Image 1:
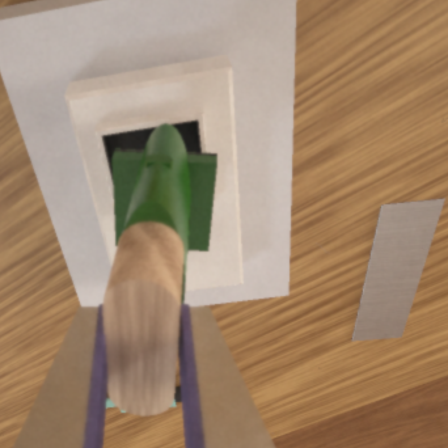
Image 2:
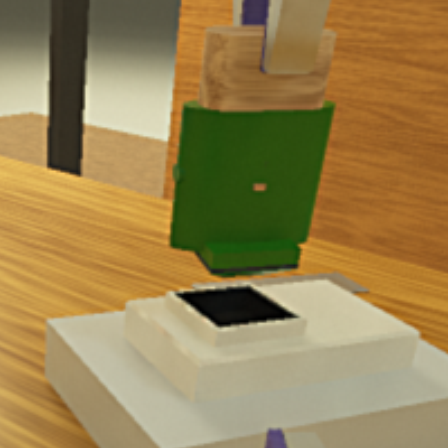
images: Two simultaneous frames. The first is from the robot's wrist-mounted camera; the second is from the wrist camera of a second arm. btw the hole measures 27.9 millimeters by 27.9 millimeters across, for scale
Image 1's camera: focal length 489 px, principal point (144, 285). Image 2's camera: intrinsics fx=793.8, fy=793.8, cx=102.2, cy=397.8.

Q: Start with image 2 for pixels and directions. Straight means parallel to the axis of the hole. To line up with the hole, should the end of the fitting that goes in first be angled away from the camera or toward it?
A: toward
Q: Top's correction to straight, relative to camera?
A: 6° away from the camera.
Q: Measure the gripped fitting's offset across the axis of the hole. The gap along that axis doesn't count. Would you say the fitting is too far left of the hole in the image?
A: Yes
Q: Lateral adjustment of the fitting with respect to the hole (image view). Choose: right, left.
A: Right
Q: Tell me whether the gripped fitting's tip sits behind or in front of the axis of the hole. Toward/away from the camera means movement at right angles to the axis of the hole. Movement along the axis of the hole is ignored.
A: behind
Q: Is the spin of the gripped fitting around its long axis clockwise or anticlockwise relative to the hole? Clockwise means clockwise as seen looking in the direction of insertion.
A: clockwise
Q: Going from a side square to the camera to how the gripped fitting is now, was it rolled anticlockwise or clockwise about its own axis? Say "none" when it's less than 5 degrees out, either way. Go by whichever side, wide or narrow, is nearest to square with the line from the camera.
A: anticlockwise
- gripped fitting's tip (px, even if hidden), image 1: (165, 188)
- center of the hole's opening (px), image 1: (156, 172)
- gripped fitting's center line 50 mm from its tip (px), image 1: (150, 294)
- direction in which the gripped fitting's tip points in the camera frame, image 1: [0.10, -0.62, 0.78]
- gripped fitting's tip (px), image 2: (235, 268)
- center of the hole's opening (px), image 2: (234, 304)
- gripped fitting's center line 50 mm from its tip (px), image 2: (260, 102)
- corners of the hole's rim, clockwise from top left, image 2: (175, 293), (248, 285), (297, 317), (219, 326)
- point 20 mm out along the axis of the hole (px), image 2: (244, 243)
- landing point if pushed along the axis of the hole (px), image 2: (230, 302)
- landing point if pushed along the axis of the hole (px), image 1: (164, 170)
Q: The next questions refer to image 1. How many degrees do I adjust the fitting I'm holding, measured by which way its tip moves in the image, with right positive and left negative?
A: -5°
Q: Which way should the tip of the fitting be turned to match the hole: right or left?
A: Left
